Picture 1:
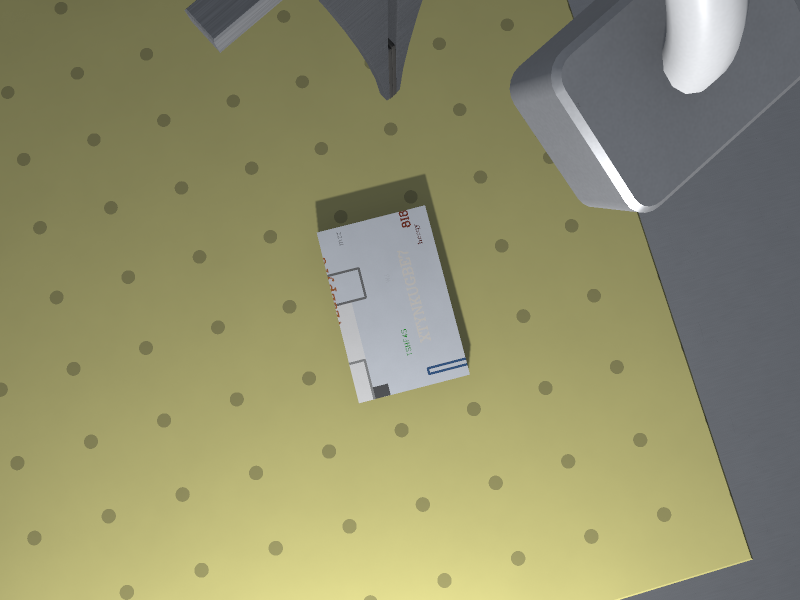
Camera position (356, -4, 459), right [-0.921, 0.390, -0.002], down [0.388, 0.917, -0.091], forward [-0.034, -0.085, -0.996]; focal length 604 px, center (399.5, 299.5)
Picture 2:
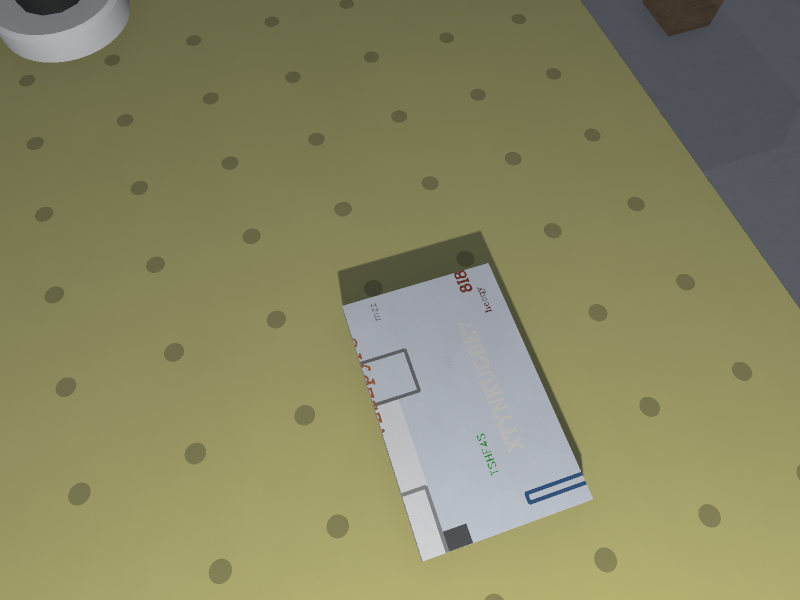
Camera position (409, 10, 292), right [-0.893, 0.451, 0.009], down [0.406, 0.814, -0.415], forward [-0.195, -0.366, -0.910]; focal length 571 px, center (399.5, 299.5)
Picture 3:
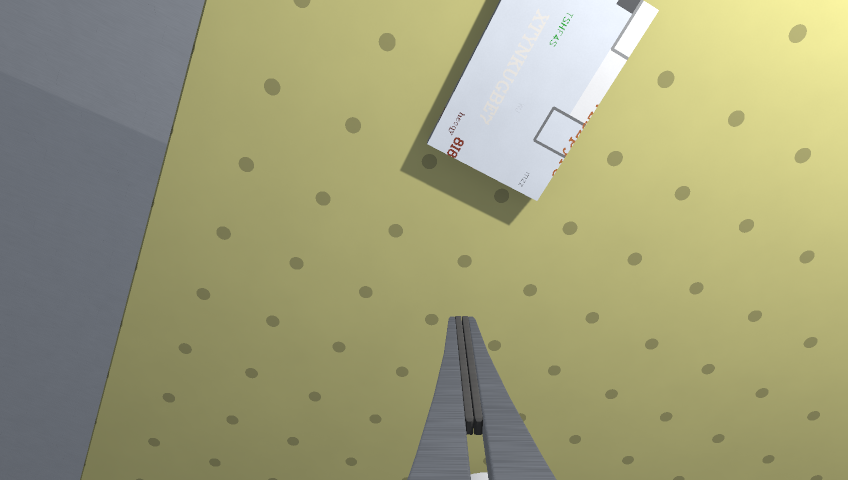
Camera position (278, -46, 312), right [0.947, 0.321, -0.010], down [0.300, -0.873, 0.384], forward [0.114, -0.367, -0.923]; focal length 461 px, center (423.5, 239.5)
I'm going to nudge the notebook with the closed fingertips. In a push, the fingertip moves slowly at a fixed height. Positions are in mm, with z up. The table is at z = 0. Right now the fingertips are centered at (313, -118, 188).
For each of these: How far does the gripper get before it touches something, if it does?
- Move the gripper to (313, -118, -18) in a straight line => About 189 mm
